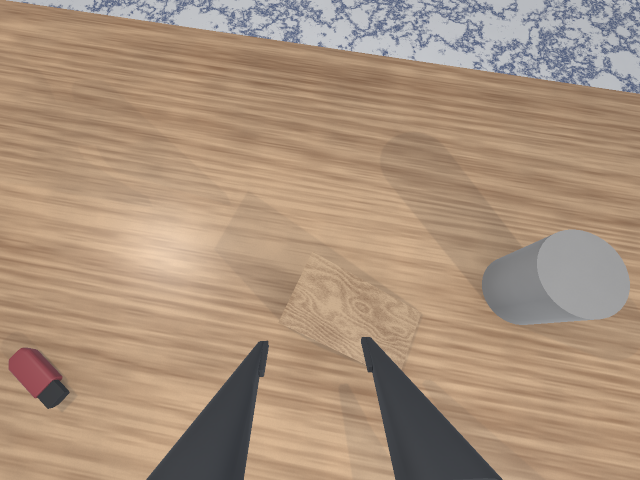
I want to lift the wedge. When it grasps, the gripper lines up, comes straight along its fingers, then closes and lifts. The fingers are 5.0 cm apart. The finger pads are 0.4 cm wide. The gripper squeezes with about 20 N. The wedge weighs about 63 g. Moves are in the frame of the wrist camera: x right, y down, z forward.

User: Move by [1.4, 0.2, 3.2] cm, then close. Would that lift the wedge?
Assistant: No

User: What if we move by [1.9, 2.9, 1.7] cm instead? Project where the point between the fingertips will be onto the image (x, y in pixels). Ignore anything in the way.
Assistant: [347, 381]

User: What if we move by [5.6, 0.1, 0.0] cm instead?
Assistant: [418, 342]

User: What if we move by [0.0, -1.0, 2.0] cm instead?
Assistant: [315, 315]
